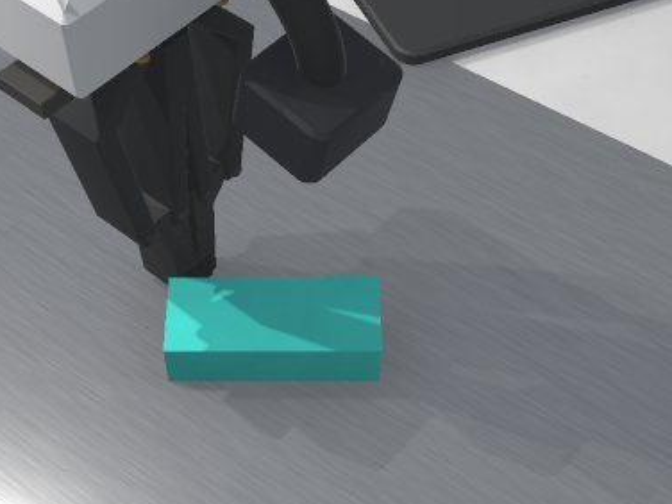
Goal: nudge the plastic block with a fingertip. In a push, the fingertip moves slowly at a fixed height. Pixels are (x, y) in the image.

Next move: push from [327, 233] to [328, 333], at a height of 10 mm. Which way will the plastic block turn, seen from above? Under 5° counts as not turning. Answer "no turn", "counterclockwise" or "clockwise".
clockwise
